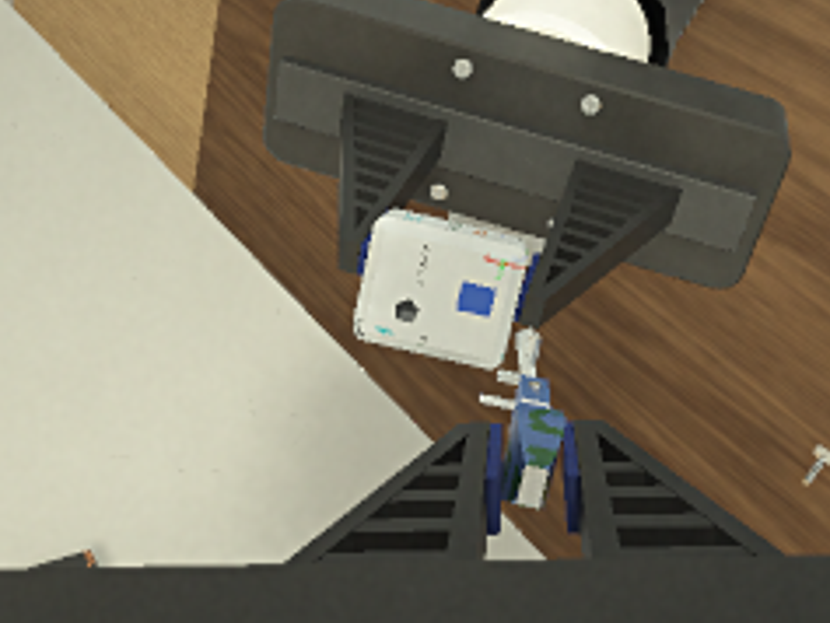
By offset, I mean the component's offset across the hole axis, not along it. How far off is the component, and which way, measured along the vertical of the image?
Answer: 5.1 mm toward the bottom
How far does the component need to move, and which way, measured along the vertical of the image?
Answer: 5.1 mm toward the top
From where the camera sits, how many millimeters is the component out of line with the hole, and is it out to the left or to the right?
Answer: 23.4 mm, to the right
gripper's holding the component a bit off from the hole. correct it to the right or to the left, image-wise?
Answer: to the left
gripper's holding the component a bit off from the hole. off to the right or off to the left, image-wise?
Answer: to the right
